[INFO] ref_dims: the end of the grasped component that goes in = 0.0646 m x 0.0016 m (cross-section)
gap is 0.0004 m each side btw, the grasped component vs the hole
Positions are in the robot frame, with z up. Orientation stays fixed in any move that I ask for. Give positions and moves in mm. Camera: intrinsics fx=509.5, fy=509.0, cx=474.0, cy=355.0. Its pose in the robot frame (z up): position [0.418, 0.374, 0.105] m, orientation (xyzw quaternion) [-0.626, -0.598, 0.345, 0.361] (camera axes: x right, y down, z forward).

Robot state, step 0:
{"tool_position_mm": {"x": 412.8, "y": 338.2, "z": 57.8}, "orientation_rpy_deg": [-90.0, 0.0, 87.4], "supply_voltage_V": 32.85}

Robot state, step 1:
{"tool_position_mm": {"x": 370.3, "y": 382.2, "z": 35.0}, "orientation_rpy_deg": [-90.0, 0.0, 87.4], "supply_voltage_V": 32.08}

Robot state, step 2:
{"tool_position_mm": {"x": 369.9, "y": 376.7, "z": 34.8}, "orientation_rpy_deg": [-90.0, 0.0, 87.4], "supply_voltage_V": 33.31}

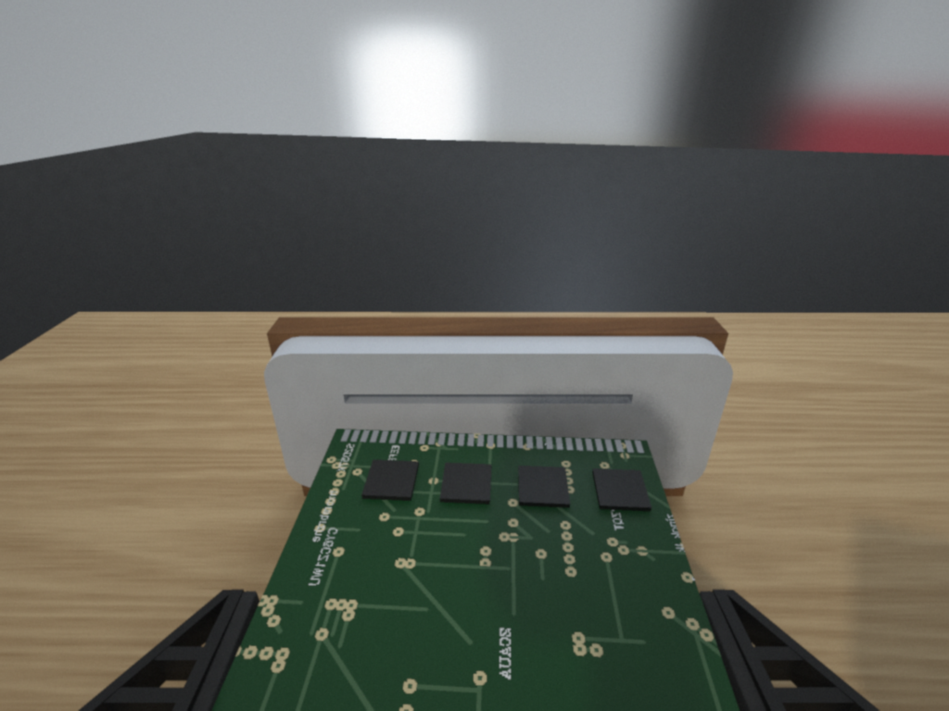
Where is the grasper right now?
{"x": 369.9, "y": 376.7, "z": 34.8}
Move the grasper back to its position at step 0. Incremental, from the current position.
{"x": 42.9, "y": -38.5, "z": 23.0}
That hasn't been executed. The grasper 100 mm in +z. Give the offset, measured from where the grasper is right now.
{"x": 0.0, "y": 0.0, "z": 100.0}
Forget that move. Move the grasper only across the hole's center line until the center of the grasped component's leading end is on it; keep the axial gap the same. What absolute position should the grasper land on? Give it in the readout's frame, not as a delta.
{"x": 369.9, "y": 376.7, "z": 36.4}
